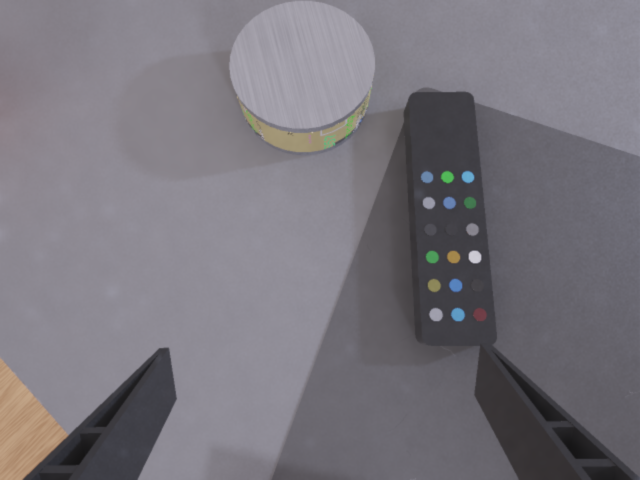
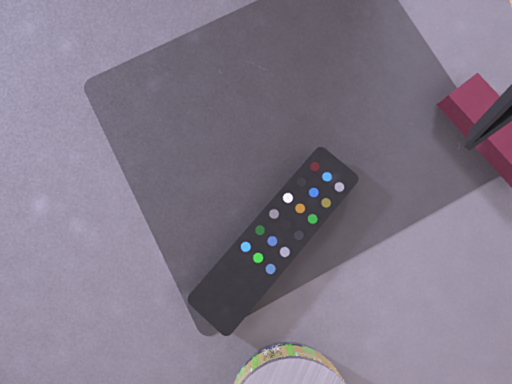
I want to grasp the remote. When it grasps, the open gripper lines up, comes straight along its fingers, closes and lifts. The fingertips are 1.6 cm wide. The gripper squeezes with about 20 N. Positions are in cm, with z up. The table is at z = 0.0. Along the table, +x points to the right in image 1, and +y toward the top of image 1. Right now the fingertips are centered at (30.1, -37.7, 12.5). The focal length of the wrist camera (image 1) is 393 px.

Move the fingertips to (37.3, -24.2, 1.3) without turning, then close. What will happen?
It's held firmly, and lifts cleanly.

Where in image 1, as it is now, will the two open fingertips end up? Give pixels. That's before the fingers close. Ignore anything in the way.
(374, 125) and (506, 123)

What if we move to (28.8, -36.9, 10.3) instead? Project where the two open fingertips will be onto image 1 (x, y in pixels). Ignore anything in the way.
(158, 340) and (408, 336)

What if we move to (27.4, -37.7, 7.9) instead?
(147, 359) and (360, 356)

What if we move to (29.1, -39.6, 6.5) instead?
(200, 405) and (401, 403)
